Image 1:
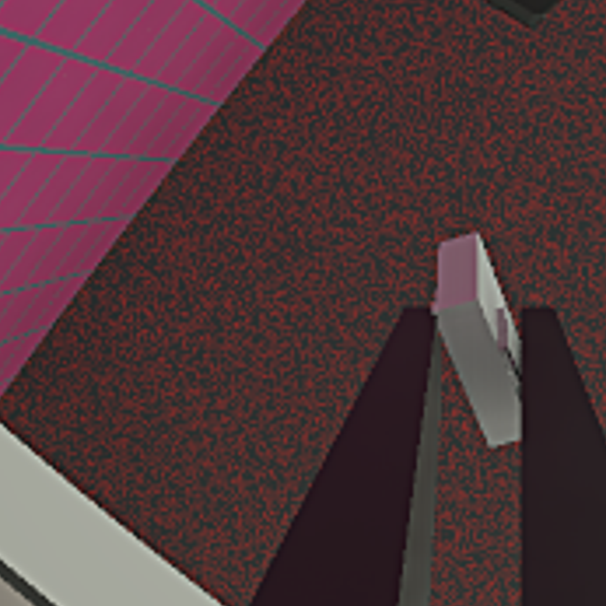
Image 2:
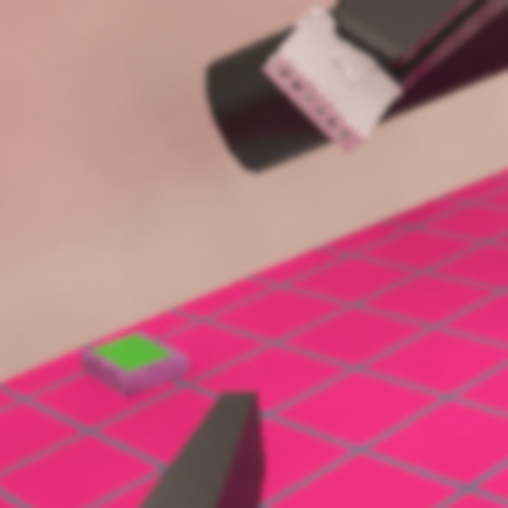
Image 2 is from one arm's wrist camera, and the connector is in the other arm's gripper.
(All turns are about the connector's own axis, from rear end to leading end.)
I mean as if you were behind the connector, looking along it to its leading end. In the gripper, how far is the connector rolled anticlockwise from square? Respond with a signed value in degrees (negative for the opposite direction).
18
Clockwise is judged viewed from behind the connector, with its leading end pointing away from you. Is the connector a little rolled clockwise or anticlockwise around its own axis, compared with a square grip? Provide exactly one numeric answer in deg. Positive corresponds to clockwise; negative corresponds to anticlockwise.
-18
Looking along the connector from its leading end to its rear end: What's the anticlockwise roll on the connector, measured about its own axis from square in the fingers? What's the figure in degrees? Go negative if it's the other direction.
-18
